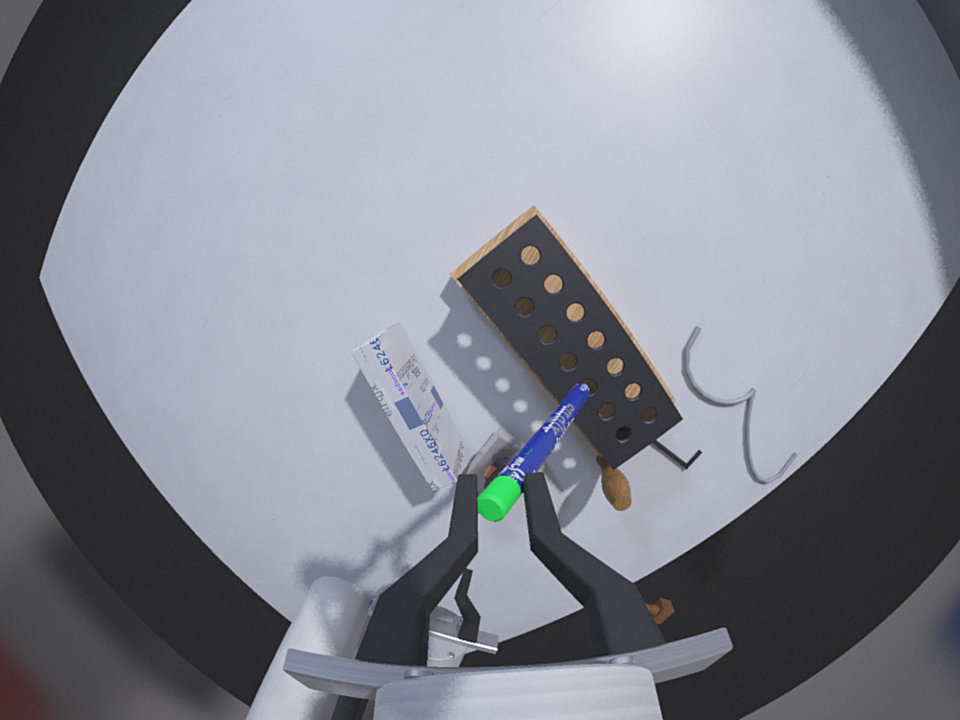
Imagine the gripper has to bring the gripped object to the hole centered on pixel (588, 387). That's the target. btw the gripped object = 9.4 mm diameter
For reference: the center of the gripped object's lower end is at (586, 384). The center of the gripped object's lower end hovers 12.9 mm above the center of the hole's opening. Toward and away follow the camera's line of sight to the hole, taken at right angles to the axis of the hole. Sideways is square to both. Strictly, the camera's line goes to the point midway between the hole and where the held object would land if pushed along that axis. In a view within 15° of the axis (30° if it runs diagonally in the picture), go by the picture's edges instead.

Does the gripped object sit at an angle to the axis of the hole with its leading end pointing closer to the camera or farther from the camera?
Farther
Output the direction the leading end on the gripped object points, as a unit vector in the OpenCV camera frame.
[0.44, -0.21, 0.87]
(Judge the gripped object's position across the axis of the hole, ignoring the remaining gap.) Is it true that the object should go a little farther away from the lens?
Yes
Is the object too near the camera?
Yes
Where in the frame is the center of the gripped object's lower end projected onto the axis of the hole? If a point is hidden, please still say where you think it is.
(592, 395)
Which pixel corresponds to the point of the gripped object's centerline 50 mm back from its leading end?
(563, 415)
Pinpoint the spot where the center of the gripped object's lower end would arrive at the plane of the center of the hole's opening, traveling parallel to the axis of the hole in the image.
(582, 377)
